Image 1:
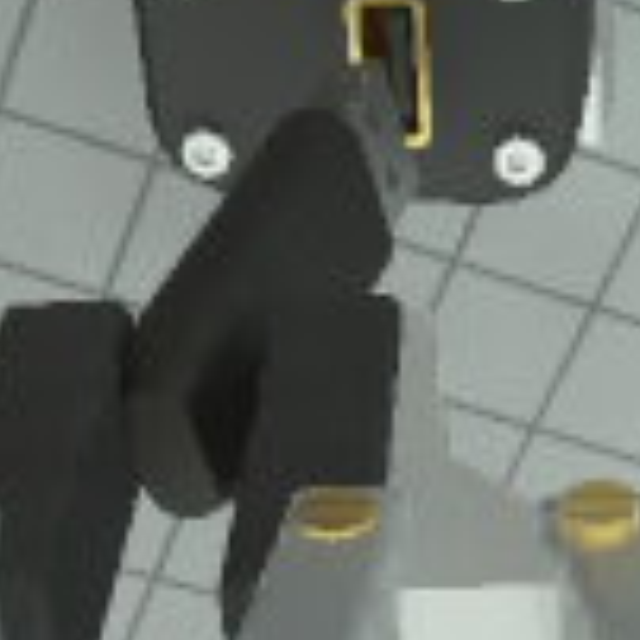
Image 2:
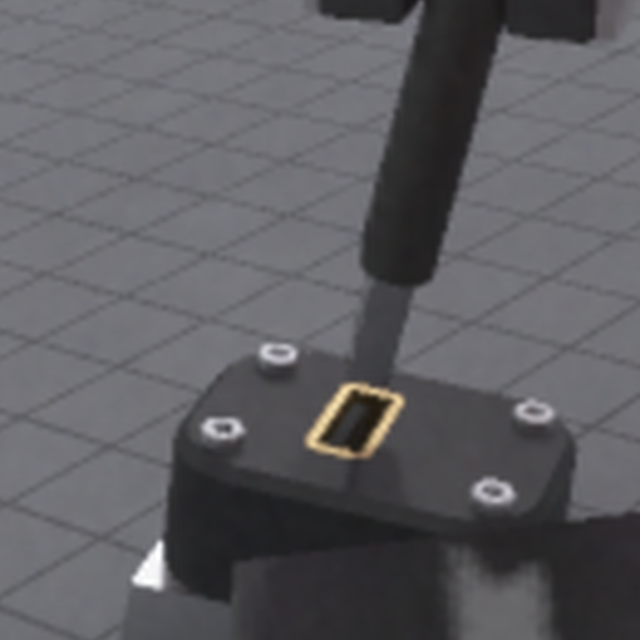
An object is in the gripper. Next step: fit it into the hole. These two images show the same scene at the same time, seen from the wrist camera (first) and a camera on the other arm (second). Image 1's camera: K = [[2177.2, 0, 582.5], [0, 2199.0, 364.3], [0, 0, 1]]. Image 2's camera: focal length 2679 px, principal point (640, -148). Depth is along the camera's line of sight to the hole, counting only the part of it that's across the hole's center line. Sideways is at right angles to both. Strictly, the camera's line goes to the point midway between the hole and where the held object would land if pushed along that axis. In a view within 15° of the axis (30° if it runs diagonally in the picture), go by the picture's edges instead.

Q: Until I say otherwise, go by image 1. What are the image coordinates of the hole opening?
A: (389, 70)
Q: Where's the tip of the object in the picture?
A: (377, 124)
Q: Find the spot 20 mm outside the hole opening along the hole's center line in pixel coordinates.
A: (348, 176)
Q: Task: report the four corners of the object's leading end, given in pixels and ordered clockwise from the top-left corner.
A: (332, 63), (381, 55), (421, 183), (373, 189)
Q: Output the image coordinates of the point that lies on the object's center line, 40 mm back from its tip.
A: (215, 381)
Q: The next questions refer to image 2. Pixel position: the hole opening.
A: (356, 421)
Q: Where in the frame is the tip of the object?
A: (369, 356)
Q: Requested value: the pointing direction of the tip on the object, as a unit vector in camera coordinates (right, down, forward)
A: [-0.27, 0.92, 0.28]
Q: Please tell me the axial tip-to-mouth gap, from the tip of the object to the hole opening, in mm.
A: 6 mm
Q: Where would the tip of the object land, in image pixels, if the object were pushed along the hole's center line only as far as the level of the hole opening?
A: (362, 412)
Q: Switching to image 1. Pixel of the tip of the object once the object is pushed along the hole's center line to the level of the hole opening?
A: (389, 91)
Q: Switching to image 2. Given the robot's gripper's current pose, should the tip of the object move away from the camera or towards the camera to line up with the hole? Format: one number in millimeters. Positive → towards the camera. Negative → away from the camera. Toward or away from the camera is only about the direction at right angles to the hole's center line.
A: 2
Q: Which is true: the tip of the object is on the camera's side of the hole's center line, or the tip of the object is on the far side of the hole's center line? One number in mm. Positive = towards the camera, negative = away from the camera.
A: -2
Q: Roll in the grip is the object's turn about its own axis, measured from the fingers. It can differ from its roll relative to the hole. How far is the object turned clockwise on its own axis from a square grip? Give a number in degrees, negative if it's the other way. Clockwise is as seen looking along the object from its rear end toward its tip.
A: -13
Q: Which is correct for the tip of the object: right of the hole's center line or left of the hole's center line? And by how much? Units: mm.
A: Right, 1 mm
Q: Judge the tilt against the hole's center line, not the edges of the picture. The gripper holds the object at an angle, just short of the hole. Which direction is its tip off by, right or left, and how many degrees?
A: Left, 7 degrees
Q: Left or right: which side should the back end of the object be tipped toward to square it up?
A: Left
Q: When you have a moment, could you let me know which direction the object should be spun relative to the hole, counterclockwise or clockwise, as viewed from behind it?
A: Clockwise
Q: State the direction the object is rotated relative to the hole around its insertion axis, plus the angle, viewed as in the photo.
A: counterclockwise, 13°
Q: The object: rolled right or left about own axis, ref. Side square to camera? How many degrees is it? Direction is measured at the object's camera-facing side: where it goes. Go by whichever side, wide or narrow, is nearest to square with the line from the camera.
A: Right, 4°
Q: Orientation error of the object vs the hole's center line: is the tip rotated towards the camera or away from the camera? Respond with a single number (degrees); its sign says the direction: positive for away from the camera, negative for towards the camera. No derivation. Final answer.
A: 1
